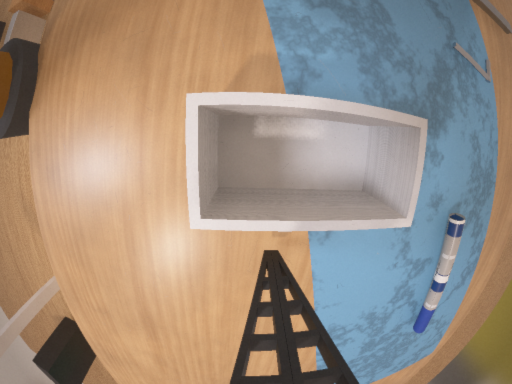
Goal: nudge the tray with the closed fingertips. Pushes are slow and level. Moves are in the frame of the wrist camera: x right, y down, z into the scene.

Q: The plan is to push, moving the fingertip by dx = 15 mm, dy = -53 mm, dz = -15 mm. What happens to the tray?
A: It slides along with almost no turn.
